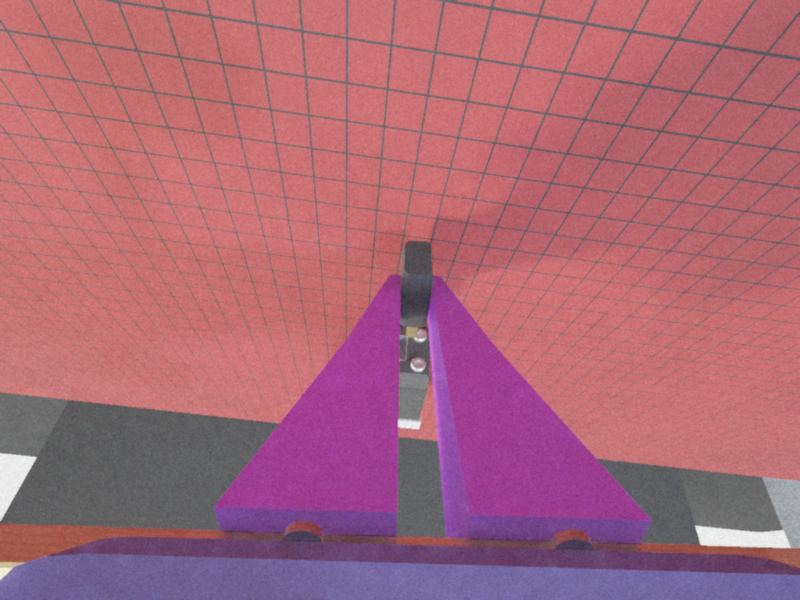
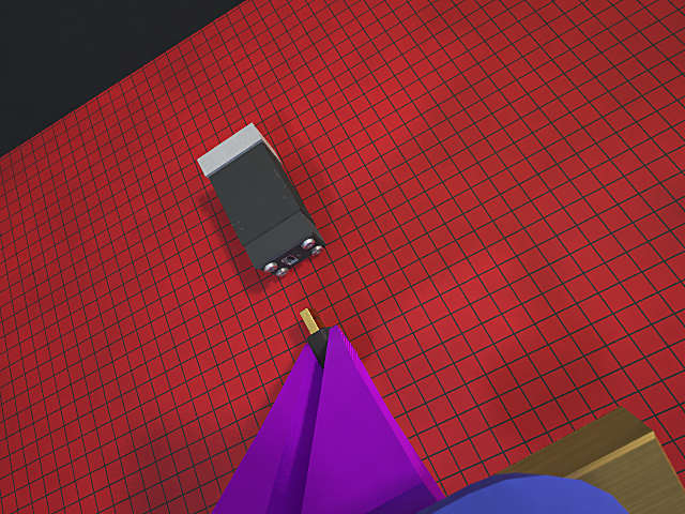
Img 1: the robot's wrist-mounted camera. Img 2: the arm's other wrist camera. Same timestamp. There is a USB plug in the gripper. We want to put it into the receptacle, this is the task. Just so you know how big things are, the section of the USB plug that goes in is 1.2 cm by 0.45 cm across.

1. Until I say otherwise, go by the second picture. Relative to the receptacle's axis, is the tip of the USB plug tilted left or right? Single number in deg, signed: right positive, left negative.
-0.8
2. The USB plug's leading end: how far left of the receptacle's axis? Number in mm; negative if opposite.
4.2
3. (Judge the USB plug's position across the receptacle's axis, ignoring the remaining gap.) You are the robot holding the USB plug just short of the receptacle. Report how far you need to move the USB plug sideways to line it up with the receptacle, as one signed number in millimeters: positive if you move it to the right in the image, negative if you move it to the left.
+4.2 mm
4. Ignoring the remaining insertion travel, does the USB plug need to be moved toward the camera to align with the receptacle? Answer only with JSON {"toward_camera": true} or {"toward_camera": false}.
{"toward_camera": false}
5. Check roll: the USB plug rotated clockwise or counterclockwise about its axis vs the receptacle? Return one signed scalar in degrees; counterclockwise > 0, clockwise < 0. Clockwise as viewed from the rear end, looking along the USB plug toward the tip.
3.0
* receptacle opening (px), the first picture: (400, 347)
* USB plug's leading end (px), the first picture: (411, 324)
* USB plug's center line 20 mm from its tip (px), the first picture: (414, 297)
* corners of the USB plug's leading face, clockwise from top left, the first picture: (406, 312), (417, 312), (417, 338), (405, 337)
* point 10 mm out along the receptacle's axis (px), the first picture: (402, 337)
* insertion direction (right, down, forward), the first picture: [-0.05, 0.57, 0.82]
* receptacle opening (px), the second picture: (290, 260)
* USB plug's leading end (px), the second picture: (307, 310)
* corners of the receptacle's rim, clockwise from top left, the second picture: (281, 260), (290, 255), (298, 259), (290, 264)
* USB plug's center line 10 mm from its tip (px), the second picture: (317, 328)
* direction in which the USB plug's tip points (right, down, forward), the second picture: [-0.50, -0.81, 0.29]
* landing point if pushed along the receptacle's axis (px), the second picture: (281, 262)
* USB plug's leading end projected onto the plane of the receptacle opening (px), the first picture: (407, 356)
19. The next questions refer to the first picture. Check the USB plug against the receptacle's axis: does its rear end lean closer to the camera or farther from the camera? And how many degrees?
1.0 deg closer
